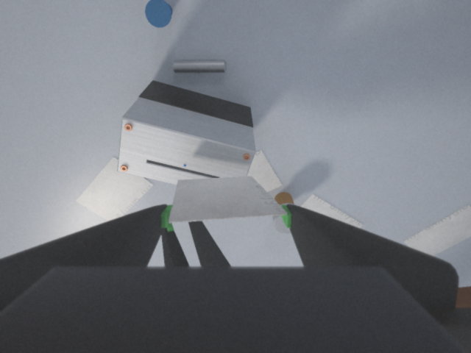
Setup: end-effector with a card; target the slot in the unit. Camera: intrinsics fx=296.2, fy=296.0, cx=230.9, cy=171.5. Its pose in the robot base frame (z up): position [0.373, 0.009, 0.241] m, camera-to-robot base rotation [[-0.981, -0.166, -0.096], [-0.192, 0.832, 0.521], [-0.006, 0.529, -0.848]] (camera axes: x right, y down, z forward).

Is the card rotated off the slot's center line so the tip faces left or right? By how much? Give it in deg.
Left, 3 deg

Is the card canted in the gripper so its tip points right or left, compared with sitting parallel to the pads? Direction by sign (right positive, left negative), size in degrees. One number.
-7

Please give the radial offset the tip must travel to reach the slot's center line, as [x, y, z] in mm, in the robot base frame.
[24.2, 3.3, 0.0]

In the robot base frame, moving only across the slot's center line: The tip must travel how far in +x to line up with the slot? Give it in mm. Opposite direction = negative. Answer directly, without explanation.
+24.2

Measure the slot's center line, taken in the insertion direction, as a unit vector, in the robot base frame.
[0.00, 0.00, -1.00]

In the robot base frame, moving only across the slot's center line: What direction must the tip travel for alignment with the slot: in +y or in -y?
+y

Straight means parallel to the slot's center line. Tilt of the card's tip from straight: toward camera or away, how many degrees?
Away, 22°

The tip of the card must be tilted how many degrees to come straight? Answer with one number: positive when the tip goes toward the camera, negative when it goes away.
+22°

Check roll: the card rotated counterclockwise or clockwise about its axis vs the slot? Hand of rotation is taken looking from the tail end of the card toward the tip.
Counterclockwise

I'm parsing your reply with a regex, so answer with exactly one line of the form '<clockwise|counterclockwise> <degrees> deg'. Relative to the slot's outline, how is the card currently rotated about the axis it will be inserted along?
counterclockwise 16 deg

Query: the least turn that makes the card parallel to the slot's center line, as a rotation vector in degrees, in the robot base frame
[-22, 4, 0]

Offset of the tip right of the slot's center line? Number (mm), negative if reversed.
+24.1
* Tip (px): [215, 178]
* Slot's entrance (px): [183, 170]
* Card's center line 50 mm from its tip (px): [221, 196]
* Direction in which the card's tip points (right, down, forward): [-0.13, -0.19, 0.97]
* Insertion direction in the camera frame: [0.01, -0.53, 0.85]
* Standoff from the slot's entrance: 9.1 mm
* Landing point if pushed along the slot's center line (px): [215, 171]
